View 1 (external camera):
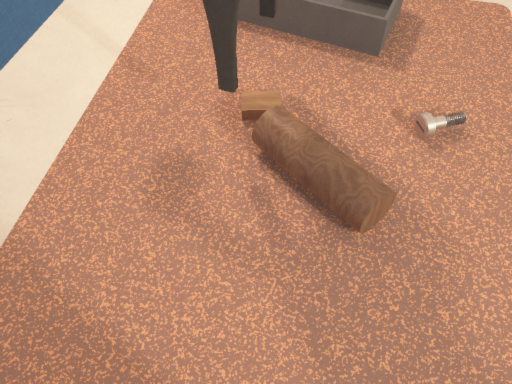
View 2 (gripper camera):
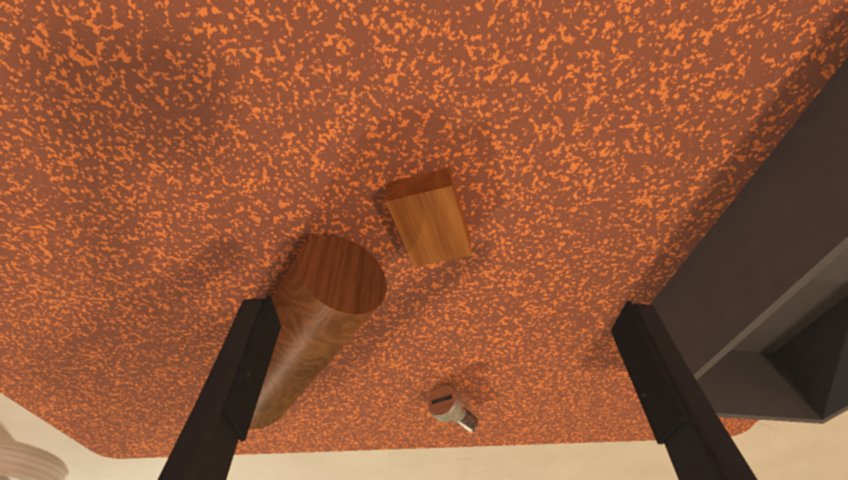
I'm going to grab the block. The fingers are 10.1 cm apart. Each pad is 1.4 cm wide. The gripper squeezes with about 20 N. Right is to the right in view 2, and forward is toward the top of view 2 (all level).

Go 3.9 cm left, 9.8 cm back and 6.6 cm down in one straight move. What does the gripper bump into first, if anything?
The wooden rod
